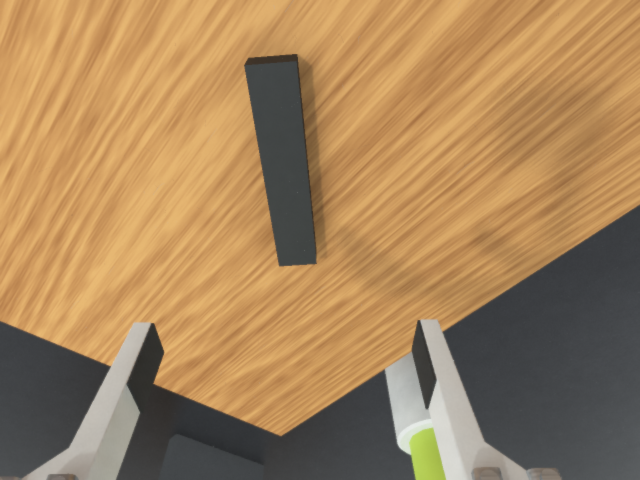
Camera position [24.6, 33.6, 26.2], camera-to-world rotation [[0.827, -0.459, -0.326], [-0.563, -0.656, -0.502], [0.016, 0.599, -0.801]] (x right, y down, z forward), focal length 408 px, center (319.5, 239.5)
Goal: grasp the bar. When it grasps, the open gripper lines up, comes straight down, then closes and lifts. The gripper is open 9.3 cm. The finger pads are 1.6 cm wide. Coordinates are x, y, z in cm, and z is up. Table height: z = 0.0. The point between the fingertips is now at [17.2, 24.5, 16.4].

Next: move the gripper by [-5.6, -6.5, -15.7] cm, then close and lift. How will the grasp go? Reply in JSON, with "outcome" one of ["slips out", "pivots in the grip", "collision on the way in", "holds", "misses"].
{"outcome": "holds"}

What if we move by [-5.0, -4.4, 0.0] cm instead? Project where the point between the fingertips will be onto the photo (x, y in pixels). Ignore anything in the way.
[258, 429]

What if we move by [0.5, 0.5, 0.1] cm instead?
[291, 325]
